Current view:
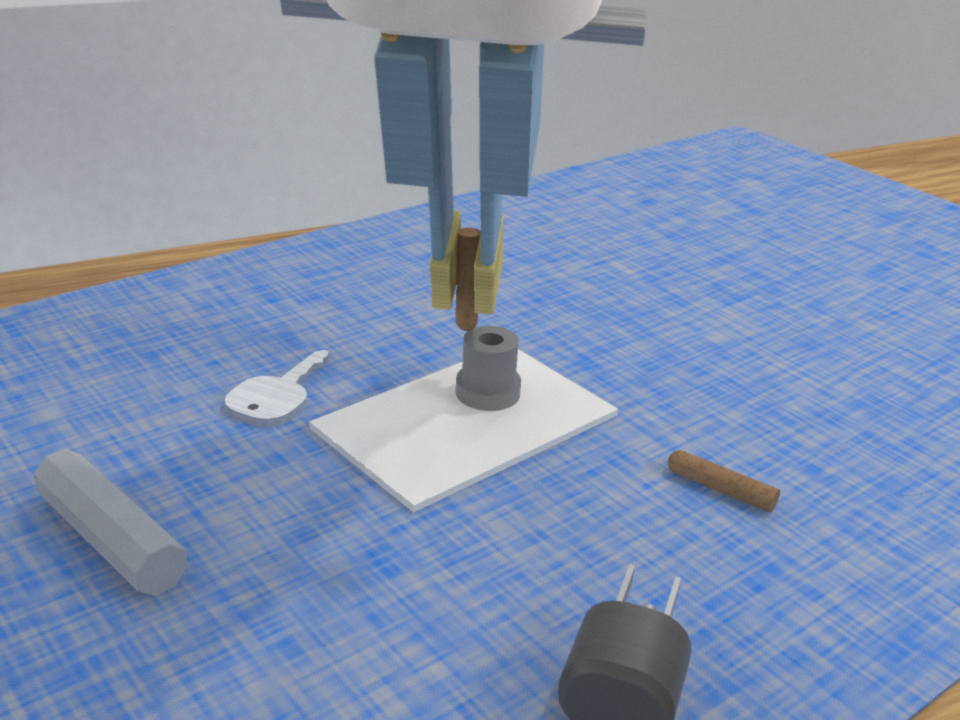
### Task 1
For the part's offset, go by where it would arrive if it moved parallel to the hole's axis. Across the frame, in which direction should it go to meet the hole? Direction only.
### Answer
right
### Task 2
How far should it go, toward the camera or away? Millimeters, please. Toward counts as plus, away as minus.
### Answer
+5.8 mm
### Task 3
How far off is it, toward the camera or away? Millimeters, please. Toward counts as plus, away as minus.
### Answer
-5.8 mm
